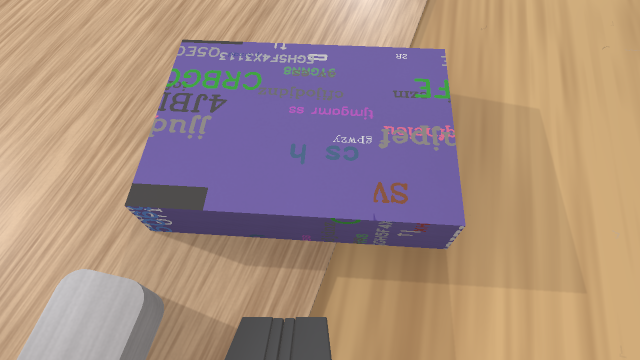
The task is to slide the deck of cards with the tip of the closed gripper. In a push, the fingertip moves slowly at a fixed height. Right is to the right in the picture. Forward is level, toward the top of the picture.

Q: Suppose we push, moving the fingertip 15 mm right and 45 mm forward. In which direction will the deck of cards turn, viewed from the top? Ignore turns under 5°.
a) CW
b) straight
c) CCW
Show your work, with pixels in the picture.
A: The push goes from [286, 354] to [343, 189].
In the picture, it goes mostly up.
The center of mass is at [304, 136]. Projected to the push's height, it's at [303, 132].
The push's line passes right of the center of mass.
Pushing up, right of the center of mass, turns it counterclockwise.
Answer: c
